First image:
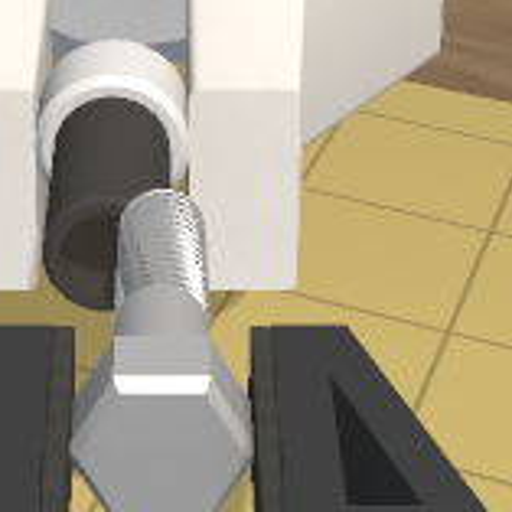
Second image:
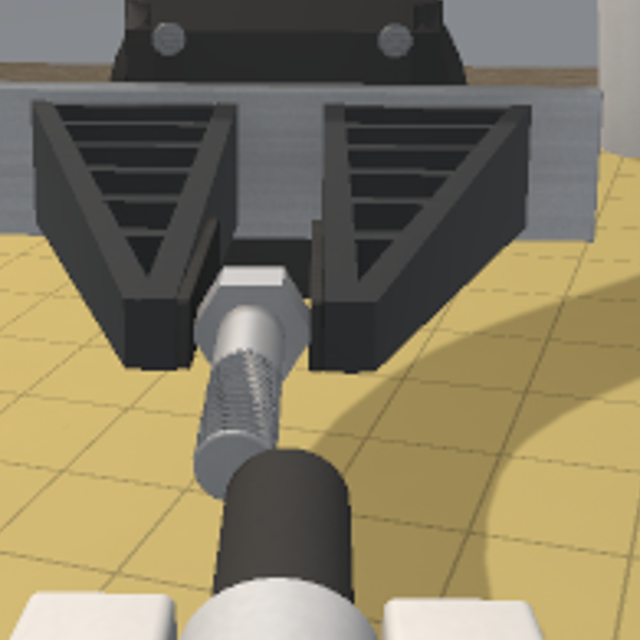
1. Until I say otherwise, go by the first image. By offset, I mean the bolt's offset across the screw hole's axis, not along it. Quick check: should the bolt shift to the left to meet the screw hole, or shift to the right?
It should shift to the left.
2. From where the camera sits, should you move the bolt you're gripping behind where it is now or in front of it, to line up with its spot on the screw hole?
Behind
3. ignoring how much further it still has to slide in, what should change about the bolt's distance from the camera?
make it farther
